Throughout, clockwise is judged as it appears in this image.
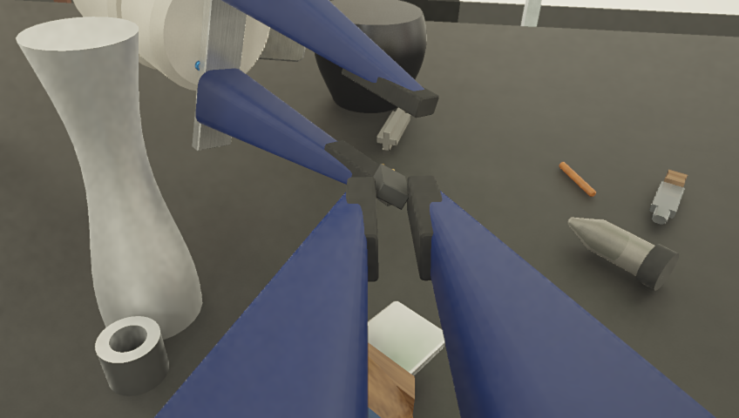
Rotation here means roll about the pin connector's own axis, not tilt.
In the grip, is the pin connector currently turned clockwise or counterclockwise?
Clockwise
